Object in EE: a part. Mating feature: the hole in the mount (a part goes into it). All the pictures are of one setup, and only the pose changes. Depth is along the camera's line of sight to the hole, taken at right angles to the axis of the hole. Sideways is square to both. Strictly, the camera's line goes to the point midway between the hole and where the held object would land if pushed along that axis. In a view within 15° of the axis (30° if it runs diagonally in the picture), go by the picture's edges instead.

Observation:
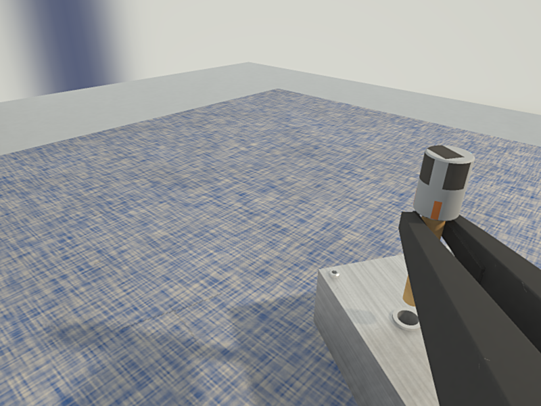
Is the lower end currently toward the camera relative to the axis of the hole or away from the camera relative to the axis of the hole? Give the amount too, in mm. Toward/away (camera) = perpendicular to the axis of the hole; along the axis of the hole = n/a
1.5 mm toward
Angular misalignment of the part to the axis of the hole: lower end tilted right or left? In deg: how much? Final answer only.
0 deg
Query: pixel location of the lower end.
x=412, y=300

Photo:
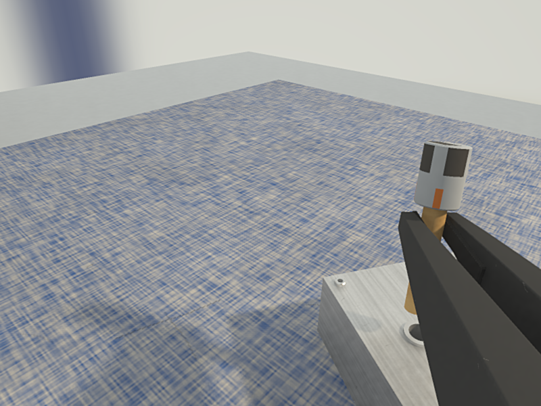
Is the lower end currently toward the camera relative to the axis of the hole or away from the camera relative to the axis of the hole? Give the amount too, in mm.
0.2 mm away
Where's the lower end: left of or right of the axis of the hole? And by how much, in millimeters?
3.8 mm left
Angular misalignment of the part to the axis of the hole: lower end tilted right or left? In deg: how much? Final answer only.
4 deg right
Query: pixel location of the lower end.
x=414, y=310

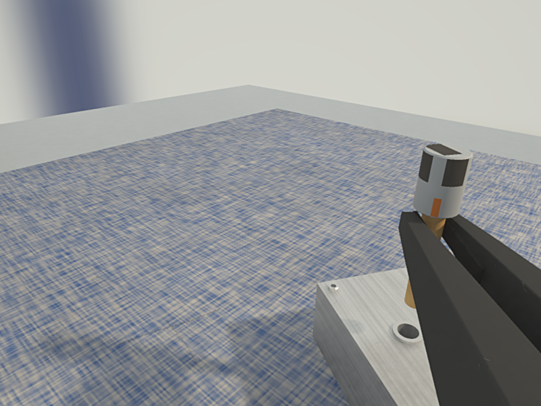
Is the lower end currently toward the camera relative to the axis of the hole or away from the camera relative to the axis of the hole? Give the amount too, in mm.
0.1 mm away
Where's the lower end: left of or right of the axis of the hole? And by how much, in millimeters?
0.1 mm right
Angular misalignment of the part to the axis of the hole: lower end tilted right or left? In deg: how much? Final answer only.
0 deg
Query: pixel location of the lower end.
x=414, y=303

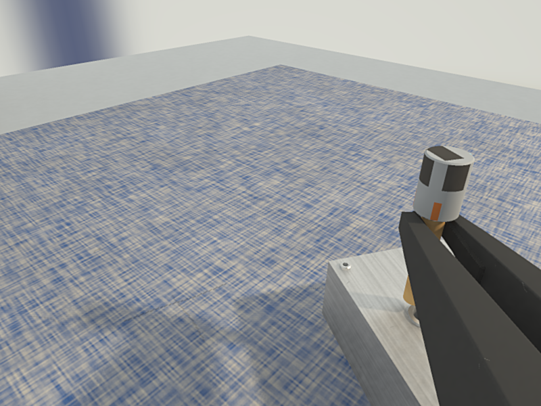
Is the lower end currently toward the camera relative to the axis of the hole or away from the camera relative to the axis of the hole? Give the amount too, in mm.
2.5 mm away
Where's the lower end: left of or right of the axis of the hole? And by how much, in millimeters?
5.3 mm left
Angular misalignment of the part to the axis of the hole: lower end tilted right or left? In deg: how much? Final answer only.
2 deg right
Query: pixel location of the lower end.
x=413, y=299

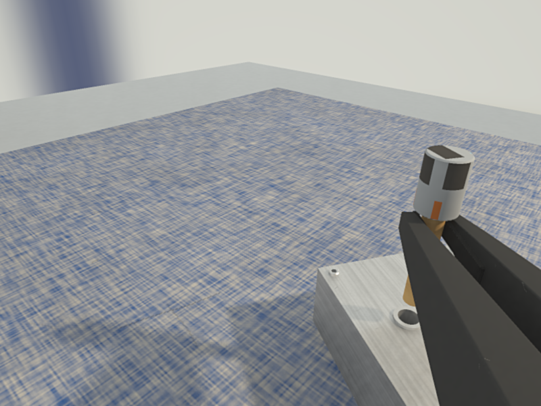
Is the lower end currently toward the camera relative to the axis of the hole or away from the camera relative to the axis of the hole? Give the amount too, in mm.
0.0 mm
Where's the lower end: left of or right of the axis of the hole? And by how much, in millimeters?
0.0 mm
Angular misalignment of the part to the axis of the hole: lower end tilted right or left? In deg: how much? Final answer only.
0 deg
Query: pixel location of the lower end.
x=412, y=300

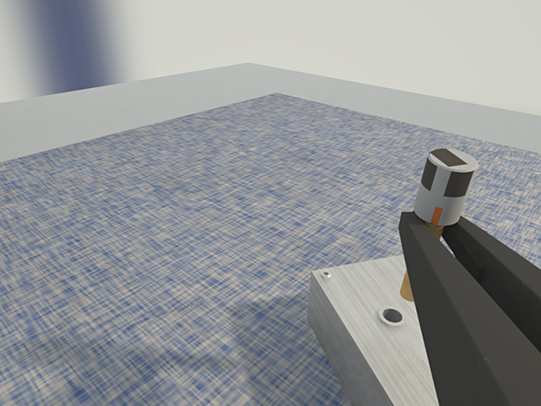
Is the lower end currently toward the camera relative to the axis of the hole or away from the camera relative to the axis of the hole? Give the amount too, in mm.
7.6 mm toward
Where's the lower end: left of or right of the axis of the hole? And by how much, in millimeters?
4.6 mm right
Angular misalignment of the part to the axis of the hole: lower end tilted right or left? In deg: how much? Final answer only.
3 deg left
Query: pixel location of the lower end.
x=409, y=295

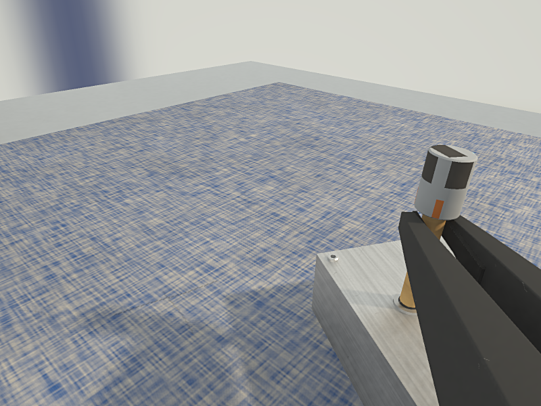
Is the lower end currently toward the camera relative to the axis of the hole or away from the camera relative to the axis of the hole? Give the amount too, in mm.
0.1 mm toward
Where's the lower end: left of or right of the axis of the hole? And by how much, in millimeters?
0.1 mm right
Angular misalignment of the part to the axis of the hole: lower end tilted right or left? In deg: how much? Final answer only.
2 deg left
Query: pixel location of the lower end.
x=409, y=301
